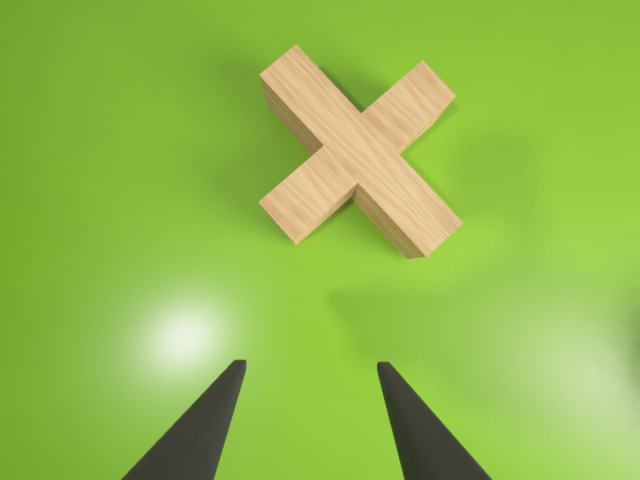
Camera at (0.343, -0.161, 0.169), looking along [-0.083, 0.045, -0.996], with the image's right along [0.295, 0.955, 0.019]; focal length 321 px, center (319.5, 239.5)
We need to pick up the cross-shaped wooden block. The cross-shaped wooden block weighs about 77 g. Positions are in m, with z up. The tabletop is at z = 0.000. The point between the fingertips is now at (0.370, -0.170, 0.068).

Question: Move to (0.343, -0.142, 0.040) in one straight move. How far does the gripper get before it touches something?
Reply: All the way

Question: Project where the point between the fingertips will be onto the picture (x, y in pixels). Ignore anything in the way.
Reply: (360, 256)

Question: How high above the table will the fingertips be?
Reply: 0.040 m
